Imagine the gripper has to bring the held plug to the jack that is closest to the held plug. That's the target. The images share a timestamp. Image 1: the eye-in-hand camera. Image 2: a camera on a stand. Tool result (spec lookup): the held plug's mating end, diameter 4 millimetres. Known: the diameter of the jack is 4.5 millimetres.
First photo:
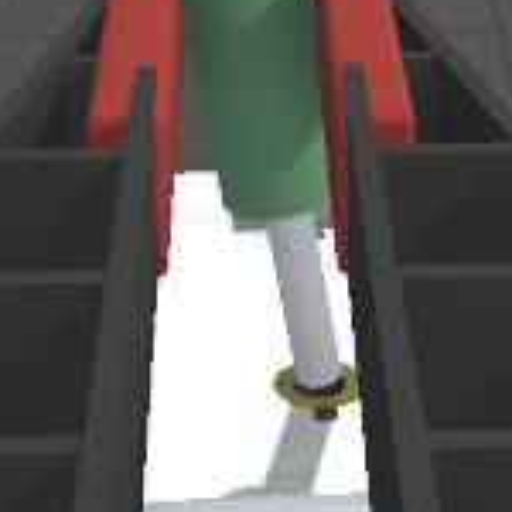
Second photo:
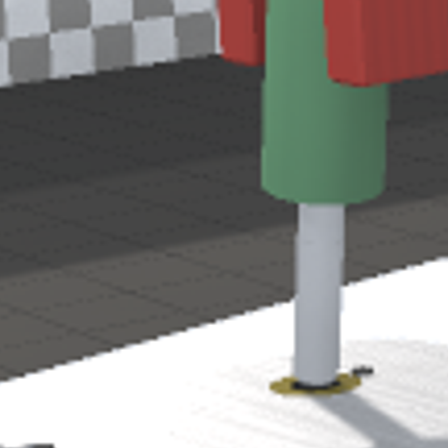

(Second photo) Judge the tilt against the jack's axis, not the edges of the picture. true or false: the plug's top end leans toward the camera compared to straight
true
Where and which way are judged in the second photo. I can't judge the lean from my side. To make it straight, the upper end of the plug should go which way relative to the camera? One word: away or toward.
away
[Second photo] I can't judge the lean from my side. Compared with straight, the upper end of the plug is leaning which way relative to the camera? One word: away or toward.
toward
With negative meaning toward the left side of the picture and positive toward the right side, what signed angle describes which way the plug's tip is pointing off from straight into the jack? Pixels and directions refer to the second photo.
-5°
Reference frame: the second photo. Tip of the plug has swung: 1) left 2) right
1
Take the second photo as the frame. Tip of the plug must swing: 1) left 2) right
2
